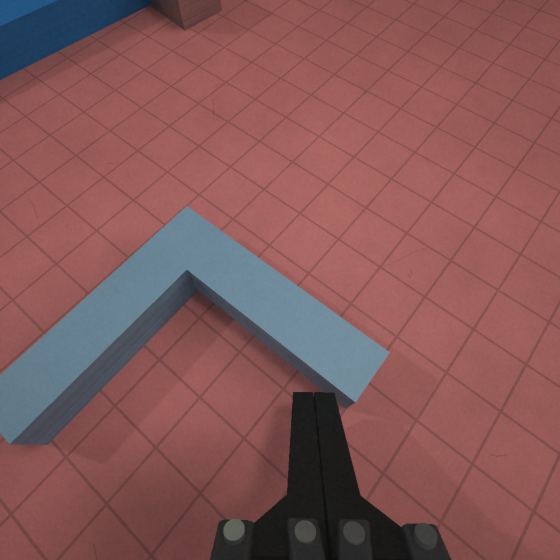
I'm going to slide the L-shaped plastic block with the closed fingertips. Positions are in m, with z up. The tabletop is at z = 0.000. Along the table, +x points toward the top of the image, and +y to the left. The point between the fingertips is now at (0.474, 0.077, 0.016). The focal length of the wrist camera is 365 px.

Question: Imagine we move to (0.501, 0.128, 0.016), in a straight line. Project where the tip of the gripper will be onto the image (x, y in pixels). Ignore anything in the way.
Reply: (174, 339)

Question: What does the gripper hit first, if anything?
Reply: Nothing
